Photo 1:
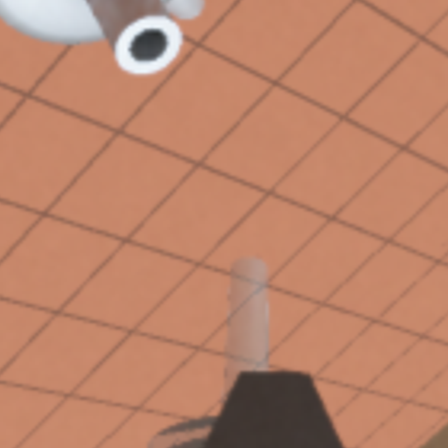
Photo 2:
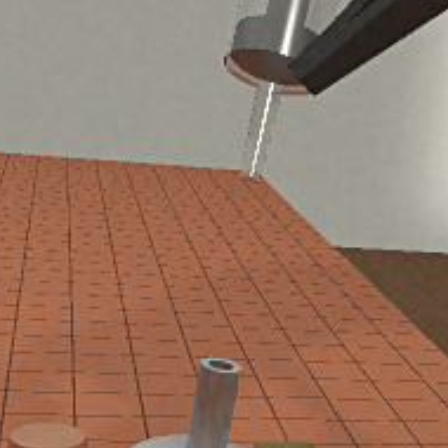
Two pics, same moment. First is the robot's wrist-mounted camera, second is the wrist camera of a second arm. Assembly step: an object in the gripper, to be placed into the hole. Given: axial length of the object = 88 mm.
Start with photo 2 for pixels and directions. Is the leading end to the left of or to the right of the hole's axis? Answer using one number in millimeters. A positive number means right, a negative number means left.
-1
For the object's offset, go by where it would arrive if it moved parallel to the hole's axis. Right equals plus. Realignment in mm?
1 mm
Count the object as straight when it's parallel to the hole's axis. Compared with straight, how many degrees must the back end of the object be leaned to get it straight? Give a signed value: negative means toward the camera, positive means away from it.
-26°
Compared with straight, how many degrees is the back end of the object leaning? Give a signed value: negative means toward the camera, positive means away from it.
+26°
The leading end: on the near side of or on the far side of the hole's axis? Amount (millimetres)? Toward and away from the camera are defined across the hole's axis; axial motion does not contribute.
3 mm to the far side
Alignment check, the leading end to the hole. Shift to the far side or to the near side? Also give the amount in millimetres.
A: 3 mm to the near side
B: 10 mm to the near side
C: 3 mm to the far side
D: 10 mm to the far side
A
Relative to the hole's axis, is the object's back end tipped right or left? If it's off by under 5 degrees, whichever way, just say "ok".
ok
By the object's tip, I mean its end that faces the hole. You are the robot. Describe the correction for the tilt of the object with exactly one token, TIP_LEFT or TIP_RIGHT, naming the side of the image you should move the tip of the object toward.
TIP_RIGHT
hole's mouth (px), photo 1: (148, 45)
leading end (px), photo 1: (249, 266)
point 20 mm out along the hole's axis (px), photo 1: (201, 138)
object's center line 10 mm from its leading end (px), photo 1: (247, 343)
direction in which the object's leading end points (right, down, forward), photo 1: [0.02, -0.87, 0.50]
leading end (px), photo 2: (249, 179)
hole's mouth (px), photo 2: (221, 365)
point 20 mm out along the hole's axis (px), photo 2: (236, 277)
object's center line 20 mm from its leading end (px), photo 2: (269, 89)
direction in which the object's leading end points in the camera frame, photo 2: [-0.21, 0.98, -0.08]
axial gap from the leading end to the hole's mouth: 40 mm
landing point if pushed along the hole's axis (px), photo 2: (217, 360)
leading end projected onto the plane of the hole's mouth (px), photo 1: (136, 64)
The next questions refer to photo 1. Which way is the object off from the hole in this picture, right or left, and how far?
Left, 3 mm
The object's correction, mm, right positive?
3 mm
